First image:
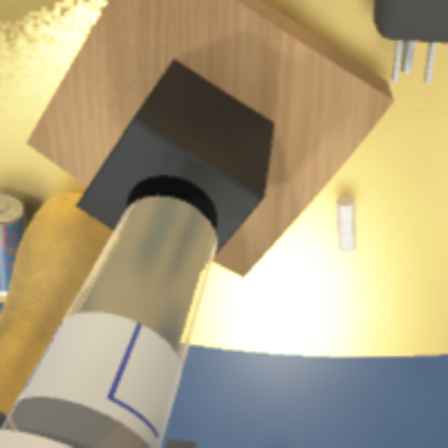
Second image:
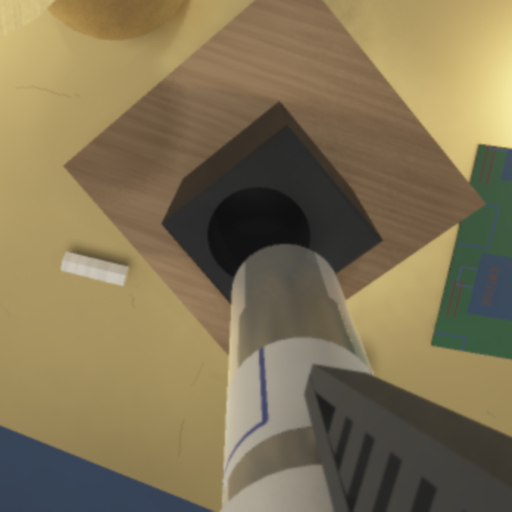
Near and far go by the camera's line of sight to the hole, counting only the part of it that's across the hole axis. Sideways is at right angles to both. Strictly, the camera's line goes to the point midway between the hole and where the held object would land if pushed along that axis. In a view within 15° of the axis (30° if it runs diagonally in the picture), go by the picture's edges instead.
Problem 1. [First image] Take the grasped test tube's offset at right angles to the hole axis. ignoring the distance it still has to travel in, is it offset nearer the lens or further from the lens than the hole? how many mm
nearer the lens, 9 mm

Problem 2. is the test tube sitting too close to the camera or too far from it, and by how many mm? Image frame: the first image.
too close to the camera, 9 mm

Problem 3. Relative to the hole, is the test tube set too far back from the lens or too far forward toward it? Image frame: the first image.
Too far forward toward the lens, 9 mm.

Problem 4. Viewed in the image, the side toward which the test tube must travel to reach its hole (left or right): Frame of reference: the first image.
Left

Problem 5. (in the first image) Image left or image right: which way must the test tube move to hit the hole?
Image left

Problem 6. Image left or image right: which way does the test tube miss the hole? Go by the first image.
Image right
